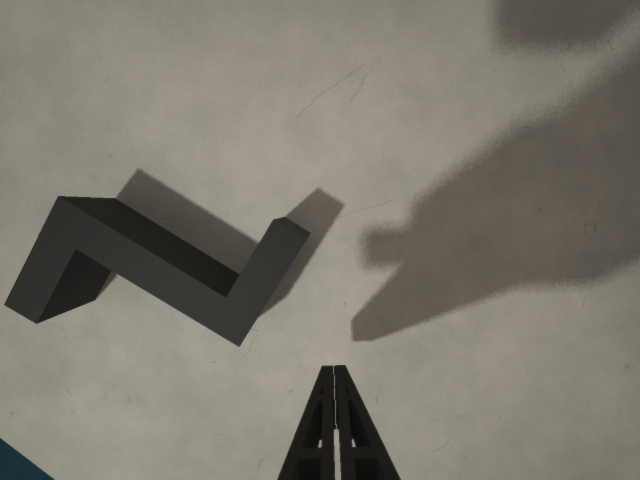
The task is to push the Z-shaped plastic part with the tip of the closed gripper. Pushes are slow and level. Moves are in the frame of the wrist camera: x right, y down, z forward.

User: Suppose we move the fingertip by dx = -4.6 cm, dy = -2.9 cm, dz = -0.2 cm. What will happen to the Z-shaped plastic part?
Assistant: It slides along with almost no turn.

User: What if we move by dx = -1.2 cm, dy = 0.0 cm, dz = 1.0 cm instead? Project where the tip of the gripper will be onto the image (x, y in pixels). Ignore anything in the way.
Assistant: (308, 367)

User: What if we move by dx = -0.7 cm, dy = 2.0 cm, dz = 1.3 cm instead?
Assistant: (318, 407)

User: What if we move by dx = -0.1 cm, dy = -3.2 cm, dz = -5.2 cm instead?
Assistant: (338, 351)

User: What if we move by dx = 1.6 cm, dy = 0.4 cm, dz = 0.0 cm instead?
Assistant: (371, 386)
